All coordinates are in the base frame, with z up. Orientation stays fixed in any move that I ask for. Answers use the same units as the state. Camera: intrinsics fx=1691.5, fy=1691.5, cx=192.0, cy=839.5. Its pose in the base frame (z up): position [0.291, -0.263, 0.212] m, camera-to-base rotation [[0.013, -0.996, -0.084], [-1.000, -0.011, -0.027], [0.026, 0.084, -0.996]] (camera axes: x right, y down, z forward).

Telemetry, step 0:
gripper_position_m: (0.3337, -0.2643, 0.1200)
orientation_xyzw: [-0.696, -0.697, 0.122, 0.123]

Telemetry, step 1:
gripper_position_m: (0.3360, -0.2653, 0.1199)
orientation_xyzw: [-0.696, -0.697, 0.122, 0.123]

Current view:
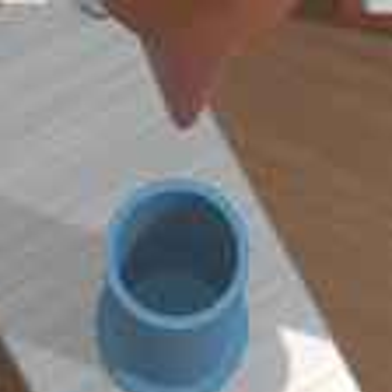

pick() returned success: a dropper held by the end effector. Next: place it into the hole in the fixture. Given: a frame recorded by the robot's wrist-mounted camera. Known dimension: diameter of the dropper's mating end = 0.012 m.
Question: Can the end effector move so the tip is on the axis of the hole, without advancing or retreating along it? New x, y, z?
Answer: (0.3359, -0.2654, 0.1199)

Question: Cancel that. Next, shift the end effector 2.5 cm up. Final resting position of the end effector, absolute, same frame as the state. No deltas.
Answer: (0.3360, -0.2653, 0.1449)

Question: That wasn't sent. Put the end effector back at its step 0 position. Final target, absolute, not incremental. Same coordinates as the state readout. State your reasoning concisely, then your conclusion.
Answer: Now at (0.3360, -0.2653, 0.1199)
Move by (-0.0023, 0.0010, 0.0001)
x: 0.3360 - 0.0023 = 0.3337
y: -0.2653 + 0.0010 = -0.2643
z: 0.1199 + 0.0001 = 0.1200
Answer: (0.3337, -0.2643, 0.1200)

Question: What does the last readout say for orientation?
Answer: [-0.696, -0.697, 0.122, 0.123]
